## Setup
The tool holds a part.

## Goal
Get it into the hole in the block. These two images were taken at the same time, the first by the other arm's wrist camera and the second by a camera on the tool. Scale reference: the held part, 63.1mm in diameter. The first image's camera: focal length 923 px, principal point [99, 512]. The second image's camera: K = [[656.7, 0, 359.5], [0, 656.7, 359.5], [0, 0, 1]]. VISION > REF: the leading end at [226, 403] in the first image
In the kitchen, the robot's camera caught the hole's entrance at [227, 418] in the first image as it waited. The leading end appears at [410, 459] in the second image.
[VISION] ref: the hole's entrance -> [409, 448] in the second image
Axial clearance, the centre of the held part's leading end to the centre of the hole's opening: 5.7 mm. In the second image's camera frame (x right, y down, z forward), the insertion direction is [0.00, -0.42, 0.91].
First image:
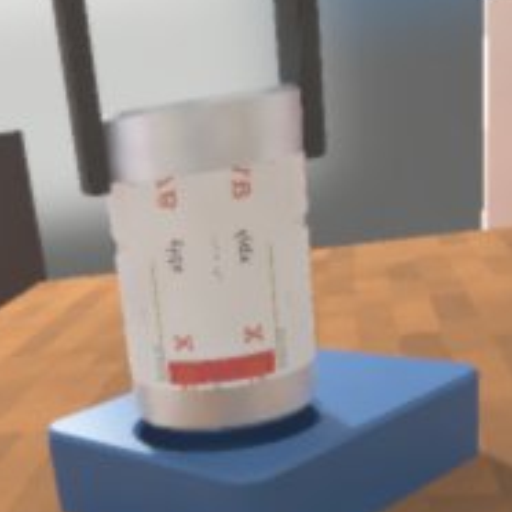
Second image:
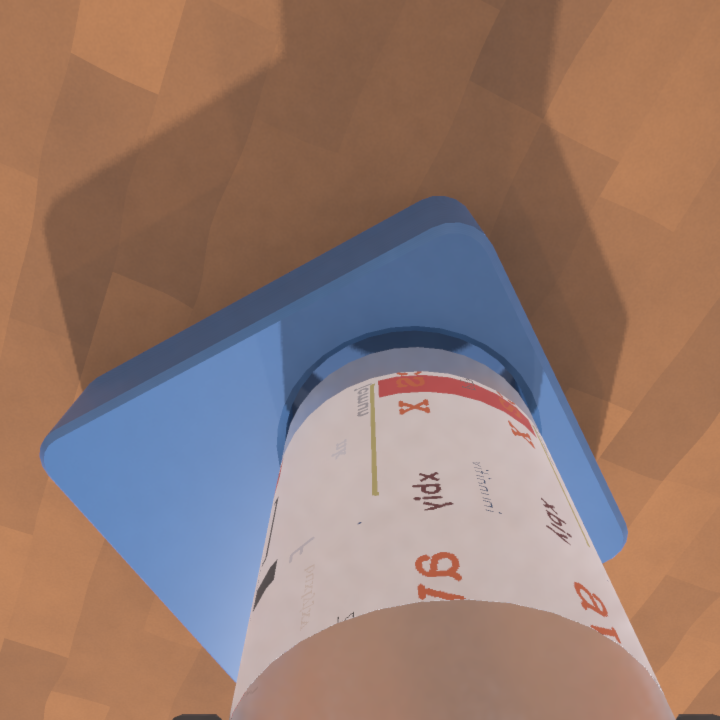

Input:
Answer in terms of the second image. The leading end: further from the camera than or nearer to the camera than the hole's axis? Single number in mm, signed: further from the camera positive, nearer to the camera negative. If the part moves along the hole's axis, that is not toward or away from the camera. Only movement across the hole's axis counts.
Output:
-0.5
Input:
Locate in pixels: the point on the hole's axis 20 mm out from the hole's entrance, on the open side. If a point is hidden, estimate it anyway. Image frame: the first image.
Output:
[221, 363]
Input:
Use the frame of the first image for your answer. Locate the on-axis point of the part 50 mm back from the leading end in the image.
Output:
[211, 258]
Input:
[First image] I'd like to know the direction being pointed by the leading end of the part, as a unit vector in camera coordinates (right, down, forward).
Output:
[0.15, 0.91, 0.39]
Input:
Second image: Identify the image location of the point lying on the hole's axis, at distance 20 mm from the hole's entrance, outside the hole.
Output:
[414, 495]
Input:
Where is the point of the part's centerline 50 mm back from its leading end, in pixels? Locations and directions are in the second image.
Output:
[428, 611]
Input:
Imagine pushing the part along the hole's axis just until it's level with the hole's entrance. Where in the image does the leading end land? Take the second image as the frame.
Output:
[409, 447]
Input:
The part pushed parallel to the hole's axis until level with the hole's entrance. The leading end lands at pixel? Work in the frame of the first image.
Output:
[227, 418]
